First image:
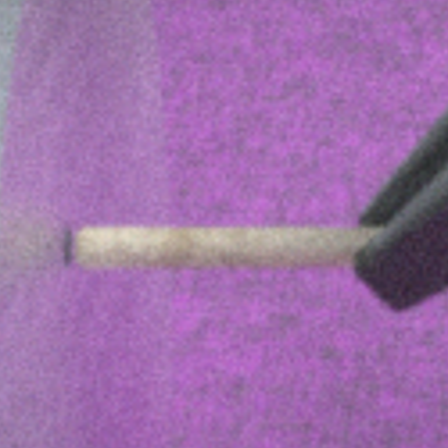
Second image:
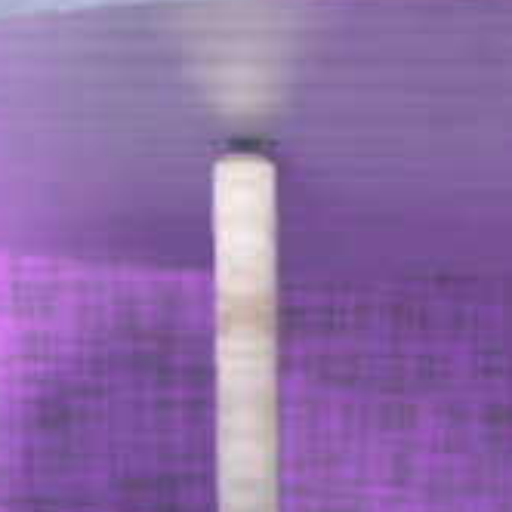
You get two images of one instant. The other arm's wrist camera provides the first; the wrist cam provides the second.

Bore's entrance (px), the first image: [67, 247]
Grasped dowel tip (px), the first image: [77, 247]
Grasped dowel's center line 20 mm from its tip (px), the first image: [240, 247]
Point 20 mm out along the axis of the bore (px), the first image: [231, 247]
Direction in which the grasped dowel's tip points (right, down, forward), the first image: [-1.00, 0.00, 0.07]
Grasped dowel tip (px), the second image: [244, 157]
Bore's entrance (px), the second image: [244, 143]
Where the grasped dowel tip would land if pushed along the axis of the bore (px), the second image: [244, 143]
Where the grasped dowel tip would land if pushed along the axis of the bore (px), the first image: [67, 247]
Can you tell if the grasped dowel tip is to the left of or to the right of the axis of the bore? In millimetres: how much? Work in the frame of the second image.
0.0 mm
